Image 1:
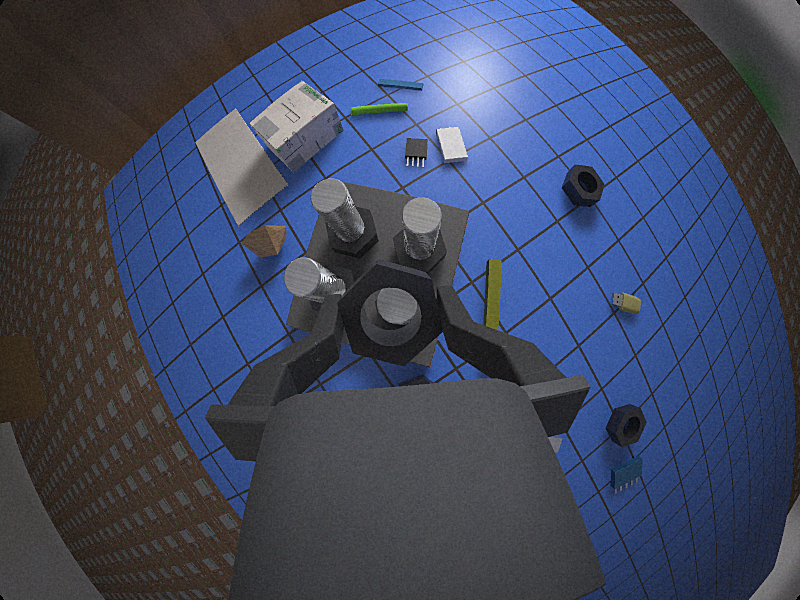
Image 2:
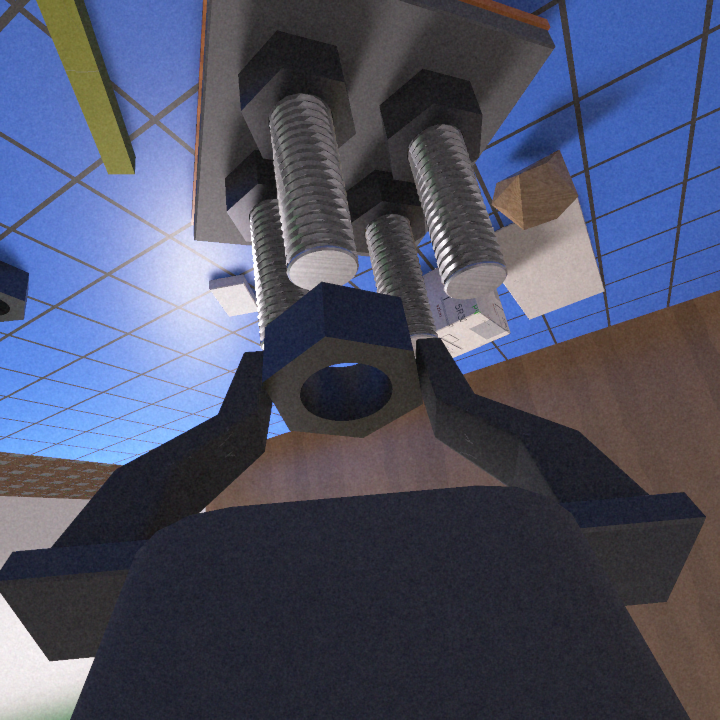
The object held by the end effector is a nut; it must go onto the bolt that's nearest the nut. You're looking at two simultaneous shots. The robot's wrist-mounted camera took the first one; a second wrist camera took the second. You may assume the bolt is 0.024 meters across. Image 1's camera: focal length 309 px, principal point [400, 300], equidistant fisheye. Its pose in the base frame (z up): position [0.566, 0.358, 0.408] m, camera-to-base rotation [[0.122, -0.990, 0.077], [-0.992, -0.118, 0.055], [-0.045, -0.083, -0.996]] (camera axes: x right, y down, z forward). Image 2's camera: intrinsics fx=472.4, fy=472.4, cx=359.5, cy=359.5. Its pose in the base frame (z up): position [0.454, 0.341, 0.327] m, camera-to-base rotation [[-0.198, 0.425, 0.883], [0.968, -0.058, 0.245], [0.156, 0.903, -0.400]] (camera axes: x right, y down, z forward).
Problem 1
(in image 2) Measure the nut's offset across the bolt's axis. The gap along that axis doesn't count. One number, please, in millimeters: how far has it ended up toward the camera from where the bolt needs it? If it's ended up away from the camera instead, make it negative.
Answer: +2.9 mm

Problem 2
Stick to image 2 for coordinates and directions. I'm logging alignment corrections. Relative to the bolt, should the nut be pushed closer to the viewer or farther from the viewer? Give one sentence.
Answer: It should be pushed farther from the viewer.

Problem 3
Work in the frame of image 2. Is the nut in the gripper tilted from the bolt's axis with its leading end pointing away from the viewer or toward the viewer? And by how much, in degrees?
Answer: 18 degrees away

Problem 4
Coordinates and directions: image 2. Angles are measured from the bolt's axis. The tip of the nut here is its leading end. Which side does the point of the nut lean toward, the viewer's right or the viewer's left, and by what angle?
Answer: The viewer's right, 3°

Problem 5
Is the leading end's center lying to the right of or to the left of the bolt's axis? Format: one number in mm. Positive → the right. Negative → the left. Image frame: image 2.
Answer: 2.2

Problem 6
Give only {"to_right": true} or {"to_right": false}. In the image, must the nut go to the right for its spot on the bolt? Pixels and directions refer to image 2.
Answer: {"to_right": false}
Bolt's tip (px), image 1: [397, 302]
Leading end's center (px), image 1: [390, 305]
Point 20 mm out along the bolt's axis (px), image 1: [395, 299]
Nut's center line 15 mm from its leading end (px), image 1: [390, 314]
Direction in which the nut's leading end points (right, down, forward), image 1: [-0.03, -0.23, 0.97]
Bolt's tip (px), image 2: [323, 271]
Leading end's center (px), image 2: [341, 339]
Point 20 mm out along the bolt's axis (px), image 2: [331, 326]
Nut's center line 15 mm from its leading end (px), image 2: [345, 378]
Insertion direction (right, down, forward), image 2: [-0.16, -0.90, 0.40]
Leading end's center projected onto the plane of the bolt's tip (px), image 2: [329, 265]
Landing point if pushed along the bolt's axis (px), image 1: [394, 308]

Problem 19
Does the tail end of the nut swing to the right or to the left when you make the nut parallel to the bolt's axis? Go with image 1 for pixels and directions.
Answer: Left

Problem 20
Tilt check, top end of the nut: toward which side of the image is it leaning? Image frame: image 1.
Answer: Right
